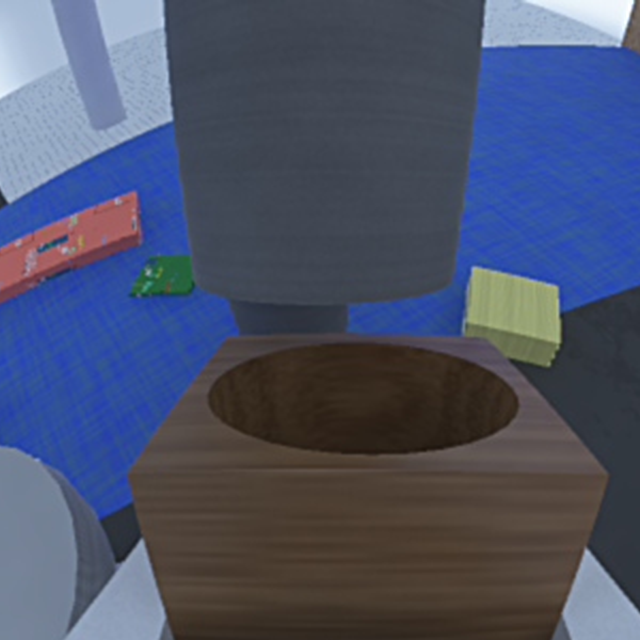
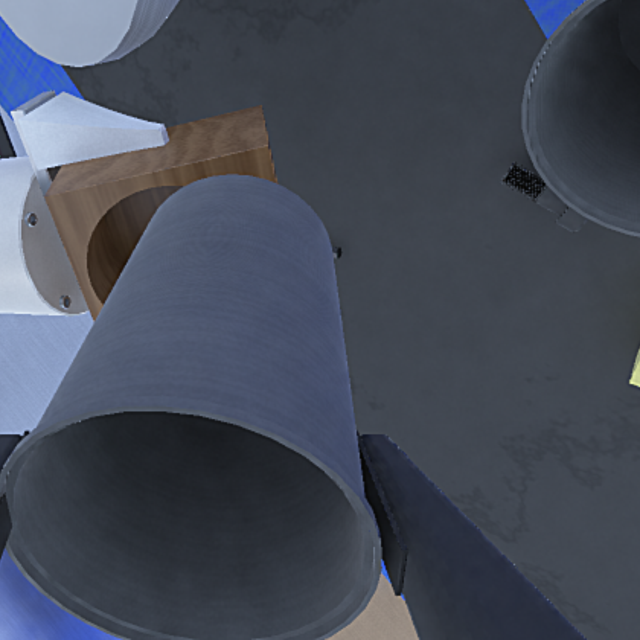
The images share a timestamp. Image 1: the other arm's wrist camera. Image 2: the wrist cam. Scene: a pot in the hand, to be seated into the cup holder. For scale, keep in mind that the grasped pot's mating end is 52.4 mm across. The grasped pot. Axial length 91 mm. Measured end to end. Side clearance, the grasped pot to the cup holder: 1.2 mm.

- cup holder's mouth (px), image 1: [363, 382]
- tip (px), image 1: [323, 266]
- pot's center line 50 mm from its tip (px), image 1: [324, 26]
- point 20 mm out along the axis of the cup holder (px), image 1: [365, 270]
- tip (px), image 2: [236, 262]
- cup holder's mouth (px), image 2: [174, 267]
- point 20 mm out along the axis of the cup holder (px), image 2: [169, 302]
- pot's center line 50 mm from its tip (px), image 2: [213, 382]
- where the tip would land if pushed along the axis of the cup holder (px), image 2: [235, 232]
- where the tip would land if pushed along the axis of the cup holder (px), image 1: [324, 350]
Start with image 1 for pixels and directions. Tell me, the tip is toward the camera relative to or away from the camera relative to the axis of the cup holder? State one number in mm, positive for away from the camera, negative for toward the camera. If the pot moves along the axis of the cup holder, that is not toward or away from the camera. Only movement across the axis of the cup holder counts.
21.0
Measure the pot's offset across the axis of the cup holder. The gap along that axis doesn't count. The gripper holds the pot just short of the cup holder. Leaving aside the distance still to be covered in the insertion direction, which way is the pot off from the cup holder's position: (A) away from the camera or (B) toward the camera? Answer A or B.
A
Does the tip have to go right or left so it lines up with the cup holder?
right
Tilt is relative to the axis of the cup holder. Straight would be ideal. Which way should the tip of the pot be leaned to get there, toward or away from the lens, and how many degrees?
Toward the lens, 7°
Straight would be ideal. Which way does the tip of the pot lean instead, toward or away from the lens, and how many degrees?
Away from the lens, 7°
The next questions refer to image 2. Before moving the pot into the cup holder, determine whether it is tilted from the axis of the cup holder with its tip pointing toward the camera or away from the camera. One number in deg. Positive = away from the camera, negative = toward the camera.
-3
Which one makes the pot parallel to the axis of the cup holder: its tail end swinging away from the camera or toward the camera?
toward
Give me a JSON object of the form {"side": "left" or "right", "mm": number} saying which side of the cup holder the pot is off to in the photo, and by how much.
{"side": "right", "mm": 17.9}
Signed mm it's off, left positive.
-17.9 mm
